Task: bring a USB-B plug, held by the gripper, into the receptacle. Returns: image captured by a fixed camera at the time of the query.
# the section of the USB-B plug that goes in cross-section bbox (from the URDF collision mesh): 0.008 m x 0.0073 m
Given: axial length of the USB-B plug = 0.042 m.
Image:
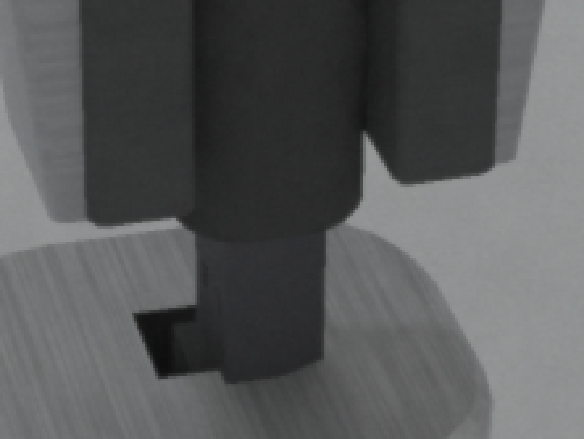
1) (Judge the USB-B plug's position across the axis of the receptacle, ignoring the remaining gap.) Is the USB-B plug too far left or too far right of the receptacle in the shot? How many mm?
Right, 4 mm
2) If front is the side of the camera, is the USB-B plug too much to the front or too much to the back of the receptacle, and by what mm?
Too much to the front, 1 mm.
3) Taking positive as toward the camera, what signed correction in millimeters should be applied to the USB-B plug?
-1 mm
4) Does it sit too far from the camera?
No.
